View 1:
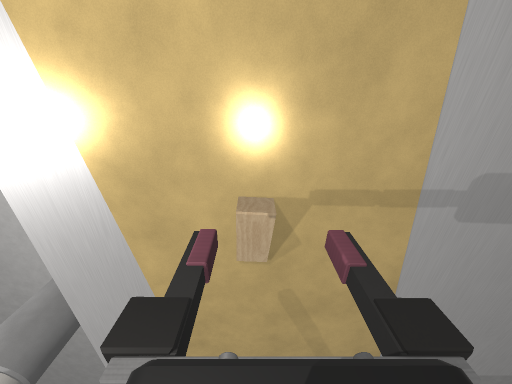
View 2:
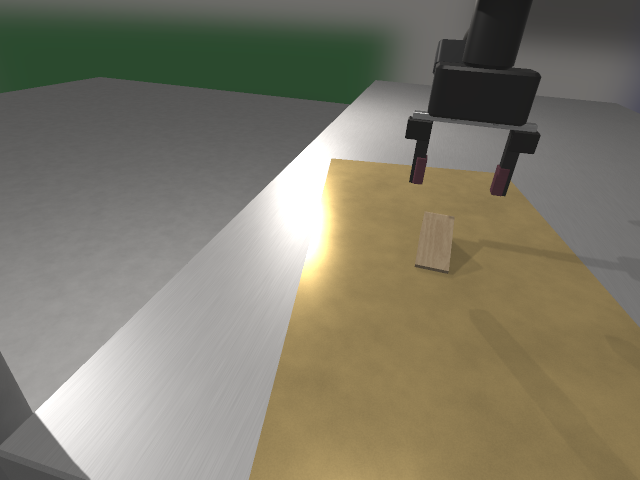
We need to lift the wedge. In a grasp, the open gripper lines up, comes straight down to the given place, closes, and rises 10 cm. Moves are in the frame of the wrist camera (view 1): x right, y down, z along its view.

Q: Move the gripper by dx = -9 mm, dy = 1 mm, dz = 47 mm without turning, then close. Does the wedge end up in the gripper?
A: Yes.
